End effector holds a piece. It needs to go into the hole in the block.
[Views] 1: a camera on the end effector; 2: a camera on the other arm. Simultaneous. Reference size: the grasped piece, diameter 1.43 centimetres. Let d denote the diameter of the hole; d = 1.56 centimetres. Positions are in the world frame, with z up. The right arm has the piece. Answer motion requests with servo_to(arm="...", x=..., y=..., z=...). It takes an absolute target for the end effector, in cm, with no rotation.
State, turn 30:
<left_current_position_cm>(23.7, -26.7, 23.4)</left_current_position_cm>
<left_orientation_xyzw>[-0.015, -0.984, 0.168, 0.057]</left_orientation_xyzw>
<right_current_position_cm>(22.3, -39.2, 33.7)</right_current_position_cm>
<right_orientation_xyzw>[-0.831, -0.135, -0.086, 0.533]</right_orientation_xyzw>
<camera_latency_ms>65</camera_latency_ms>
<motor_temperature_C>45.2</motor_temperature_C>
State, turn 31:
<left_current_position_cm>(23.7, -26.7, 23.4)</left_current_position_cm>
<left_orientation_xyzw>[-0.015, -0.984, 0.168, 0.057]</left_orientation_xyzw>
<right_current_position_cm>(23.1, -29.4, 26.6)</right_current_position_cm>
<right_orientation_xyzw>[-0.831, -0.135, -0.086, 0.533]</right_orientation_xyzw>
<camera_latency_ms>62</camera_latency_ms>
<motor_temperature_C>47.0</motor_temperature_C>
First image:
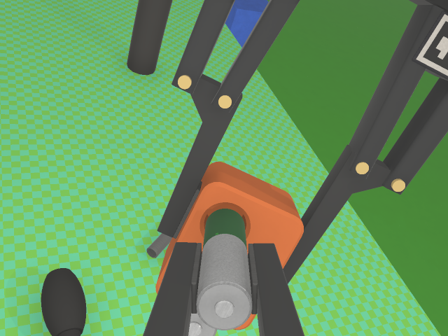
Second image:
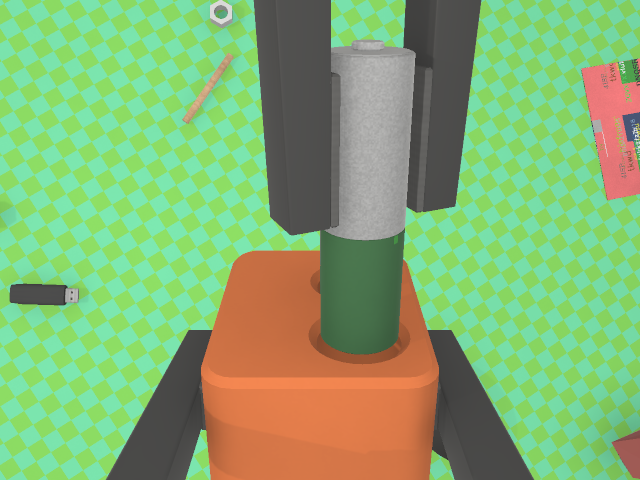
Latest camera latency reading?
62 ms

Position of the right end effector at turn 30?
(22.3, -39.2, 33.7)
